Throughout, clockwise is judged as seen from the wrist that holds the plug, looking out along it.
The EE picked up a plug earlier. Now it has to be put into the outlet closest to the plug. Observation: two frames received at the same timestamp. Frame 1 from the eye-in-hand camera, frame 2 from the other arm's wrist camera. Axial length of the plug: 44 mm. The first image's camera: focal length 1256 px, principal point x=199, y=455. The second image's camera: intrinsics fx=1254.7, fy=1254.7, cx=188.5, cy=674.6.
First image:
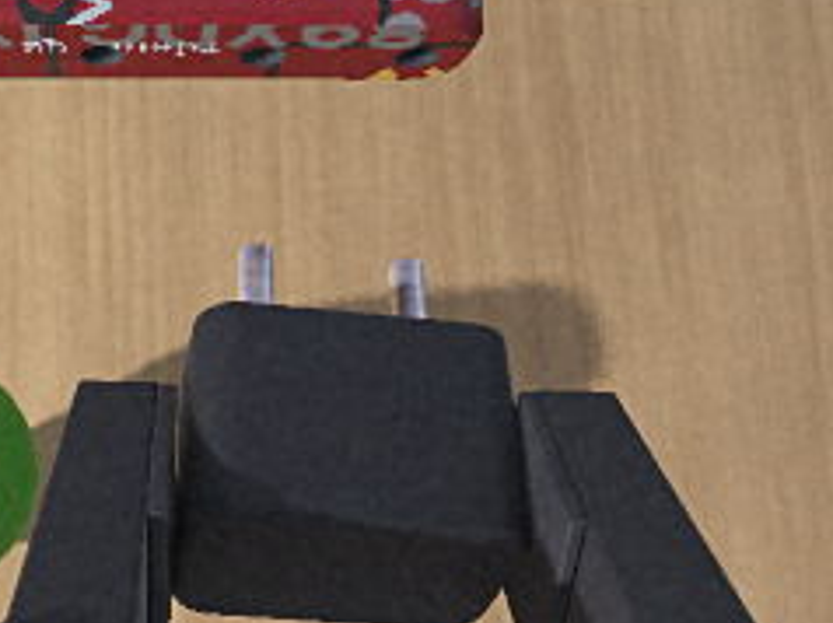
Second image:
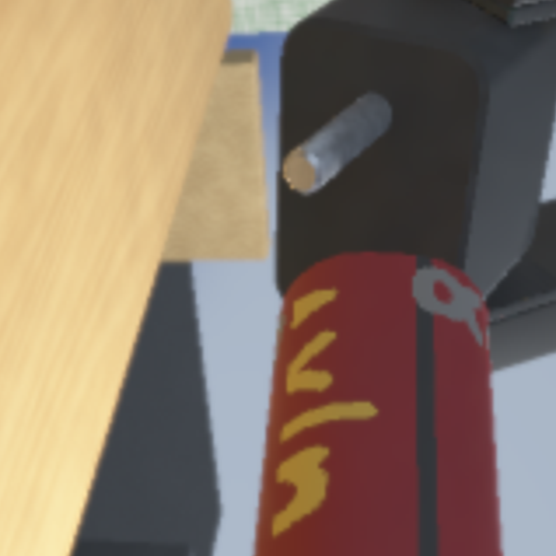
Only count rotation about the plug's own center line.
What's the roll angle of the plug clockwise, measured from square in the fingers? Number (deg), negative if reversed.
7

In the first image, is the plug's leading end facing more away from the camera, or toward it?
away
